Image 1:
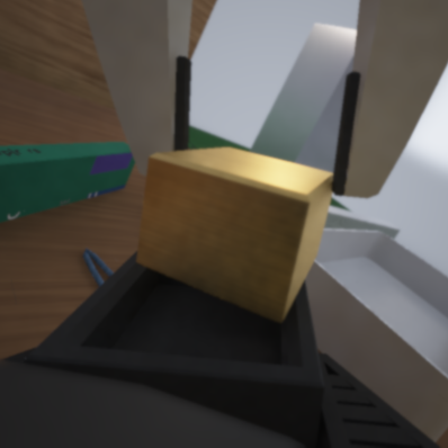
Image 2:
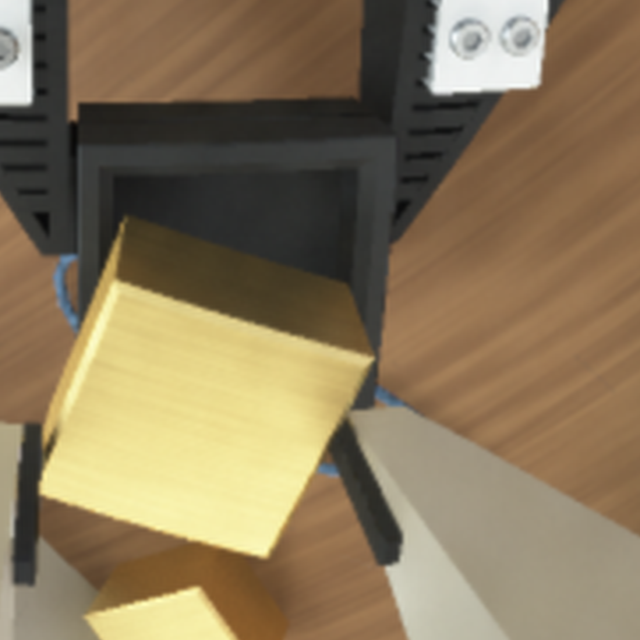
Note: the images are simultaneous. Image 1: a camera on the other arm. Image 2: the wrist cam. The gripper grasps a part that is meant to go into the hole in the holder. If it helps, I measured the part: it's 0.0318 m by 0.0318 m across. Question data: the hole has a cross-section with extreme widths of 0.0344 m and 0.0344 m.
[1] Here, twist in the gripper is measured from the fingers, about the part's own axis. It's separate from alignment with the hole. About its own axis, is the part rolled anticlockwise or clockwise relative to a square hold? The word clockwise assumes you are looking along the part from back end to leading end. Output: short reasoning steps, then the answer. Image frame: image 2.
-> Across its leading end, its midline runs from (94, 313) to (296, 375)
Square in the fingers, that would run from (88, 343) to (304, 345)
So it's rolled about 19° clockwise
=> Clockwise
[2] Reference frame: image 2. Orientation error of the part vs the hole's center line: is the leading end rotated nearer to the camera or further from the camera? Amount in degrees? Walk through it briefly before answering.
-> Leading end at (196, 346)
20 mm back along its center line: (196, 419)
If it were straight, that would be at (214, 419)
The difference has a component of 5.0 px nearer to the camera
At about 6.67 px/mm, that's 5.0 / 6.67 = 0.7 mm
Its back end leans asin(0.7 / 20) = 2° that way, so its leading end points further from the camera
=> Further, 2°
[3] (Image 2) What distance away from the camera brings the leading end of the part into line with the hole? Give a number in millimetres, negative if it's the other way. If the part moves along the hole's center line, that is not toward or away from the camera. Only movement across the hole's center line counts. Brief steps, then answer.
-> Image 2: leading end at (196, 346), hole at (236, 291)
Image 1: leading end at (238, 262), hole at (207, 287)
Let g be the gap along the axis, d the offset away from image 2's camera, and s the offset to the right in image 2
s ≈ -7.5 mm
In image 2 it looks 5.4 mm out along the axis: 0.44 g + 0.9 d + 0.05 s = 5.4
In image 1 it looks 5.7 mm out along the axis: 0.85 g + 0.52 d - 0.06 s = 5.7
Solving: g = 3.2 mm, d = 4.8 mm
=> -4.8
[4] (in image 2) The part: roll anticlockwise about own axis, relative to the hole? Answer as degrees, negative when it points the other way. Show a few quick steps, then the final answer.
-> Across its leading end, its midline runs from (94, 313) to (296, 375)
Matched to the hole, that would run from (88, 343) to (304, 345)
So it's rolled about 19° clockwise
=> -19
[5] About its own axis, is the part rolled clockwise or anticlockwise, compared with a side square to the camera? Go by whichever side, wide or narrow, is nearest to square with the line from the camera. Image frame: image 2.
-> Clockwise
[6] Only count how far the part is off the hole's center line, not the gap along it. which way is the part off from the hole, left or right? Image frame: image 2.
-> left
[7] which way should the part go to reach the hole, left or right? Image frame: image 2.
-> right
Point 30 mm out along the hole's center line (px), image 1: (214, 150)
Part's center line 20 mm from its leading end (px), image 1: (253, 181)
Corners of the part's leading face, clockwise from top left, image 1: (142, 265), (215, 226), (311, 259), (277, 322)
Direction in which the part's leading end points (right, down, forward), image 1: [-0.19, 0.96, 0.20]
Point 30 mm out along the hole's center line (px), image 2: (275, 397)
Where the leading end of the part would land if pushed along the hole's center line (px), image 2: (193, 336)
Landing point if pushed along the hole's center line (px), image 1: (237, 274)
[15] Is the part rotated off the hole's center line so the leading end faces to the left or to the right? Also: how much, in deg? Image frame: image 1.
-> Left, 6°
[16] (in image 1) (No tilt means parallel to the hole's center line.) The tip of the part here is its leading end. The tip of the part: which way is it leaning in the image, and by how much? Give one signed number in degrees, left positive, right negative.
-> 6°
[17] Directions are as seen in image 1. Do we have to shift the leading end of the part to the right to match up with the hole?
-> No
